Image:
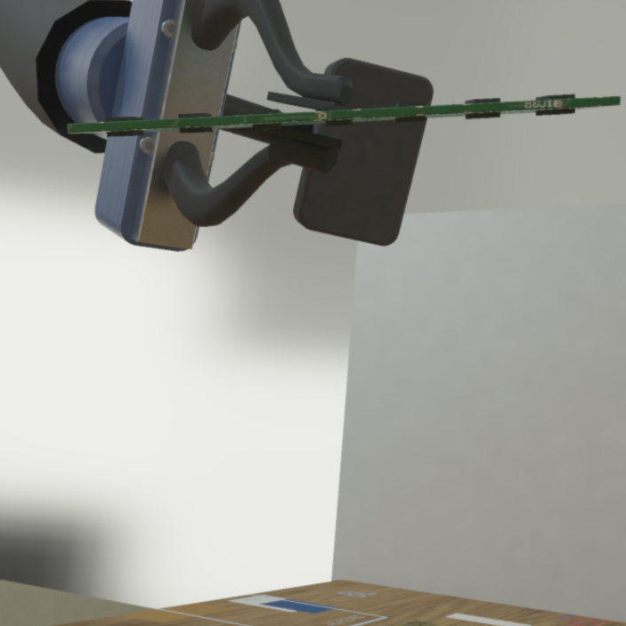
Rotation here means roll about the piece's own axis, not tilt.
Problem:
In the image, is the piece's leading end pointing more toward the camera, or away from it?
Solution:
toward
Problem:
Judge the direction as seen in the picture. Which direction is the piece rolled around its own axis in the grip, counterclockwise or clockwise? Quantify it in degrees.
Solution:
15° counterclockwise
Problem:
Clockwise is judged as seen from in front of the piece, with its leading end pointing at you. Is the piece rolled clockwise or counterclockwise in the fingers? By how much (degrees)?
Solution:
15° counterclockwise
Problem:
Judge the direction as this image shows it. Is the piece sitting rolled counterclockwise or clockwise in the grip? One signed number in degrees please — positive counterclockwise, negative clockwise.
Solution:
15
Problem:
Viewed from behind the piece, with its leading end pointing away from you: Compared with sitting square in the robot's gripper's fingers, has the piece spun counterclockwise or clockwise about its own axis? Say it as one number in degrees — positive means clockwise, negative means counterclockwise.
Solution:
15
